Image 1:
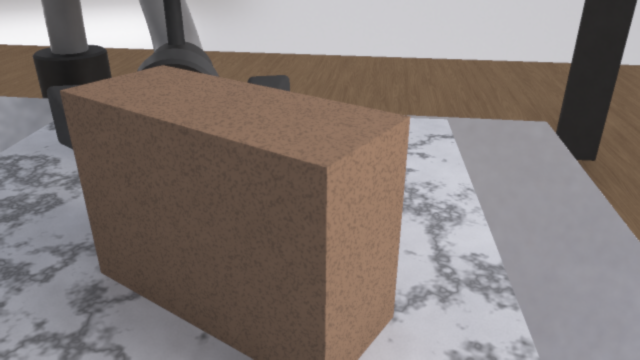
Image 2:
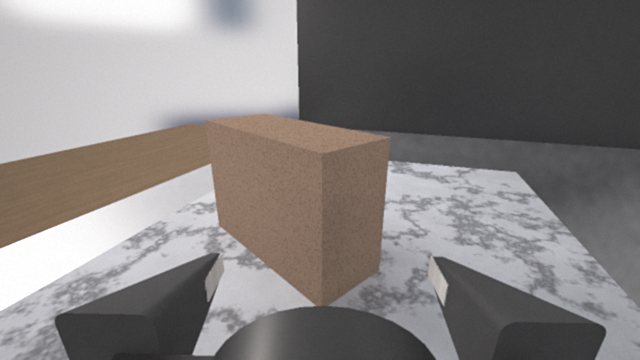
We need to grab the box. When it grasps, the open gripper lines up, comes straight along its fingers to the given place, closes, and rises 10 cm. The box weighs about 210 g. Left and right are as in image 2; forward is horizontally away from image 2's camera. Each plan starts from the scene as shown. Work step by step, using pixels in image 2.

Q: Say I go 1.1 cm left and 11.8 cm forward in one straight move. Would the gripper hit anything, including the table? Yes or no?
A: Path of the gripper's tip: (325, 263) to (309, 179)
Height above the table: 5.0 cm to 5.0 cm
After 7.7 cm, the body of the gripper hits the box at (321, 231).
Answer: Yes

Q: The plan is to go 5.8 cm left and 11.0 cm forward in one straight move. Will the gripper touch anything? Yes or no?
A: Path of the gripper's tip: (325, 263) to (254, 182)
Height above the table: 5.0 cm to 5.0 cm
After 5.4 cm, a finger hits the box at (364, 211).
Answer: Yes

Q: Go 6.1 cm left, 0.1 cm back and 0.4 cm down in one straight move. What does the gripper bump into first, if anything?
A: Path of the gripper's tip: (325, 263) to (200, 270)
Height above the table: 5.0 cm to 4.7 cm
Nothing is in the way.
Answer: Nothing

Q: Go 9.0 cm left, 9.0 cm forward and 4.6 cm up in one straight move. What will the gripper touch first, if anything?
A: Path of the gripper's tip: (325, 263) to (198, 132)
Height above the table: 5.0 cm to 9.7 cm
After 5.5 cm, a finger hits the box at (347, 206).
Answer: The box
